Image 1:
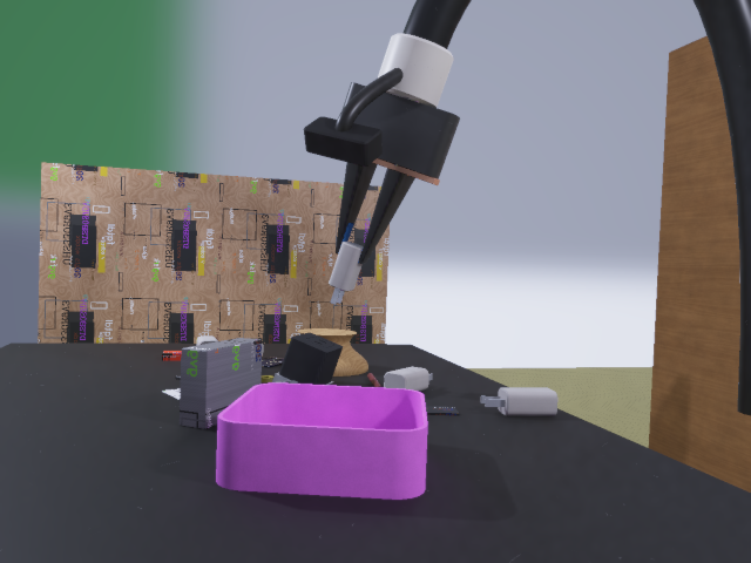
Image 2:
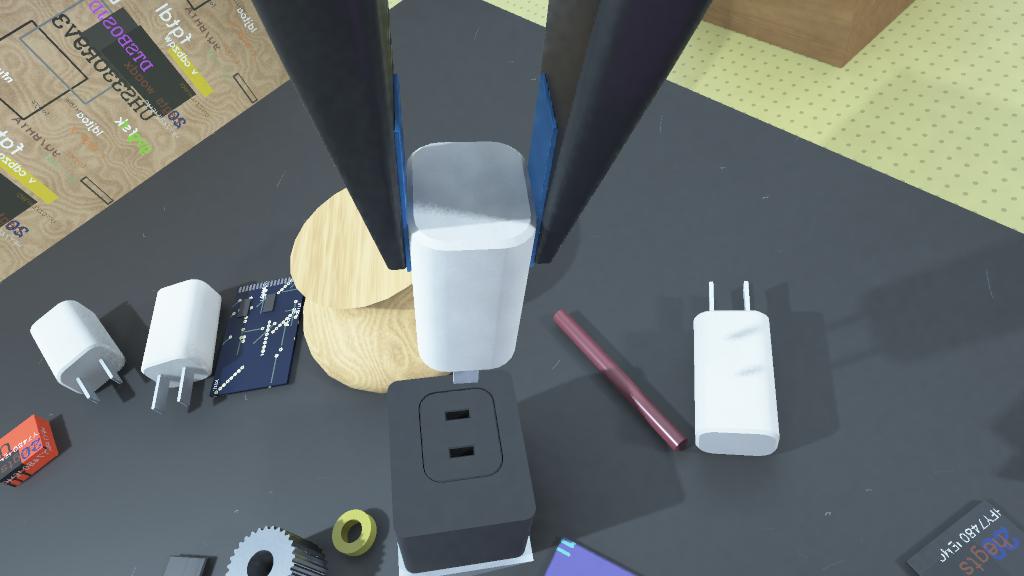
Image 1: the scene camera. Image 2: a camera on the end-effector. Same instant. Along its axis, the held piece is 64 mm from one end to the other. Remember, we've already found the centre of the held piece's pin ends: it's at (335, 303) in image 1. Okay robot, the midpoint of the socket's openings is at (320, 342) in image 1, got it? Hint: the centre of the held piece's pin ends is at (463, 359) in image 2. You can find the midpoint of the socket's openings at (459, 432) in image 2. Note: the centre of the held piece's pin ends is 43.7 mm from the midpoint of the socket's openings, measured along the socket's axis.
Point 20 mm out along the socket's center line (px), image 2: (459, 402)
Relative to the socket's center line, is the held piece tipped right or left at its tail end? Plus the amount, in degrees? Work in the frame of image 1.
0°
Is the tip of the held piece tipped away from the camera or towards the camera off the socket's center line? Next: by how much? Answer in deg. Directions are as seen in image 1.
3° away
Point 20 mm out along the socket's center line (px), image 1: (326, 324)
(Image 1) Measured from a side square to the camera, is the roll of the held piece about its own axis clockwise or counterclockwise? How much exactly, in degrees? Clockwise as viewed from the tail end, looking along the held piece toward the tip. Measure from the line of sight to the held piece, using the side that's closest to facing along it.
Can't tell exactly from this view: somewhere between 47° clockwise and 6° clockwise. A closer look or another angle would help.
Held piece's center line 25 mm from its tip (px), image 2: (465, 307)
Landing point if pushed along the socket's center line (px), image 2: (464, 431)
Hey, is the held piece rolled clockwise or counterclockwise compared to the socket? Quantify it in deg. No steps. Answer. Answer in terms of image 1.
3° clockwise
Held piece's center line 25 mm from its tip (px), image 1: (343, 280)
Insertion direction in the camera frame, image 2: [-0.06, 0.61, 0.79]
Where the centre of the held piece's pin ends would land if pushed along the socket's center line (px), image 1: (321, 342)
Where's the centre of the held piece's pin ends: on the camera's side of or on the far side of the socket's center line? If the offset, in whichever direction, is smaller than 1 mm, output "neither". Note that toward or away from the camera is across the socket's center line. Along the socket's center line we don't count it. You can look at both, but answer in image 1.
neither
